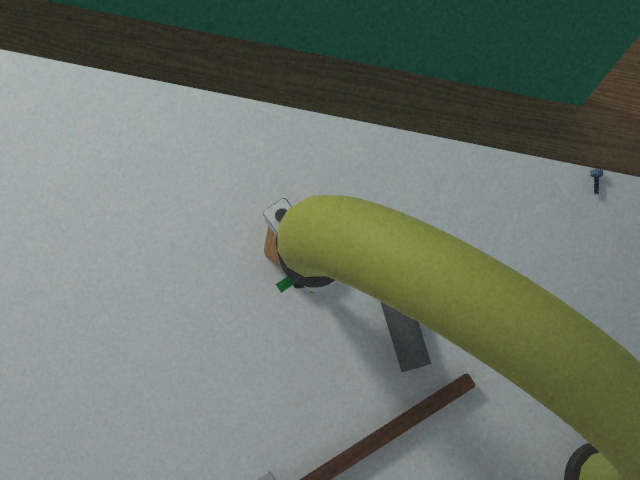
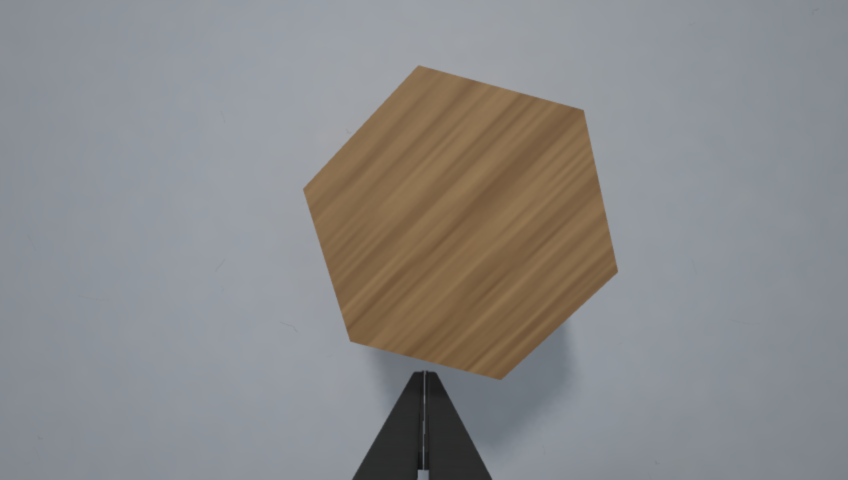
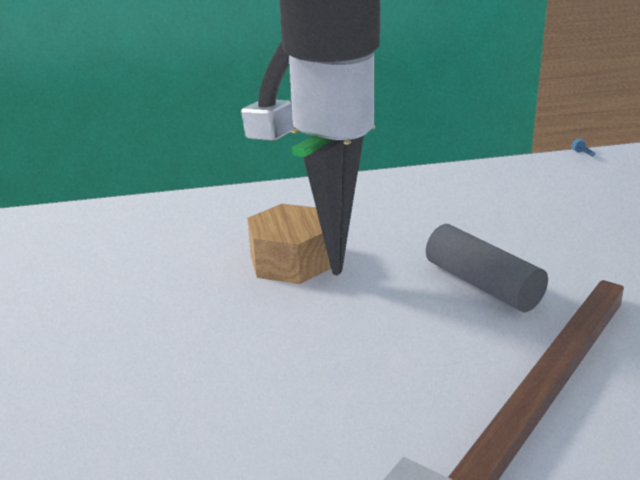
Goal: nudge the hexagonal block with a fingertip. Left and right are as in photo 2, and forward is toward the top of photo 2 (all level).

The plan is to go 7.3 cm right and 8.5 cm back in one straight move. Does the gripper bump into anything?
Yes.
